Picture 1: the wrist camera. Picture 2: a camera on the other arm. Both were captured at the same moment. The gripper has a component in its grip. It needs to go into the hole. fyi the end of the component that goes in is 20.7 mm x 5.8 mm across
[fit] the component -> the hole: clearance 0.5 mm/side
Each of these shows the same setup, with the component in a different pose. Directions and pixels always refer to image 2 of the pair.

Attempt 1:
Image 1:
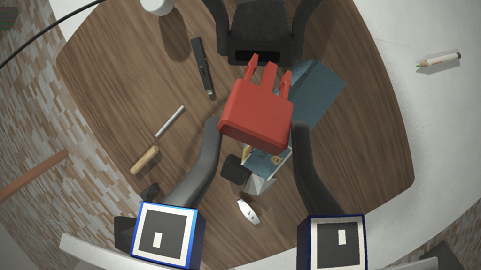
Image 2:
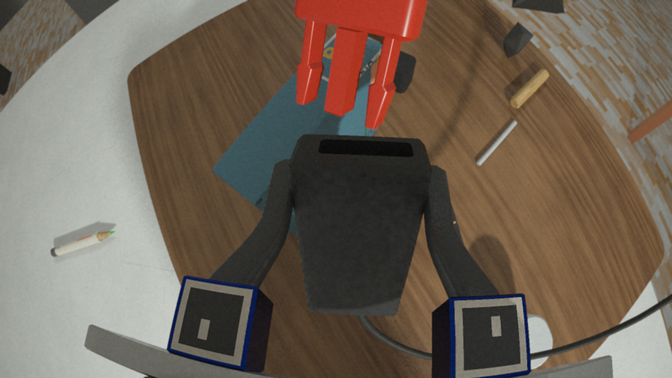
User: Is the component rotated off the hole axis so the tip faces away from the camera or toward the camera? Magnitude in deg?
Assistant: toward, 2 degrees

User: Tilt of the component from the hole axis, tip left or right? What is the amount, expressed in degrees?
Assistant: left, 10 degrees

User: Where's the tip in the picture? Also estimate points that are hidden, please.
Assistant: [338, 111]

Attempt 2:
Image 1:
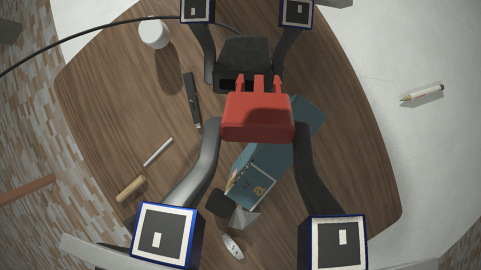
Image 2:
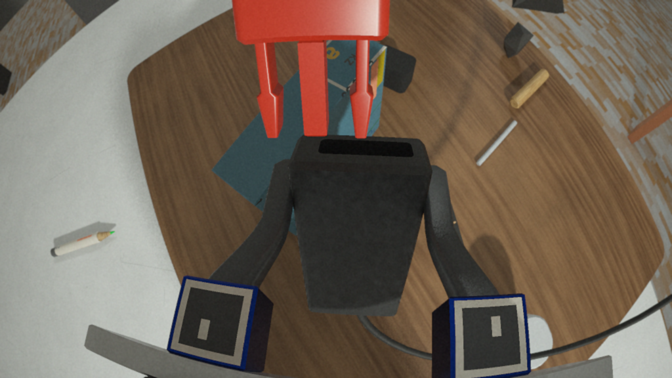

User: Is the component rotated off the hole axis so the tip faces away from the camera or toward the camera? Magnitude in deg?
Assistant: away, 2 degrees

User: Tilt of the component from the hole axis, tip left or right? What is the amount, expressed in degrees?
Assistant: 0 degrees

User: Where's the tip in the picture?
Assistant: [317, 130]
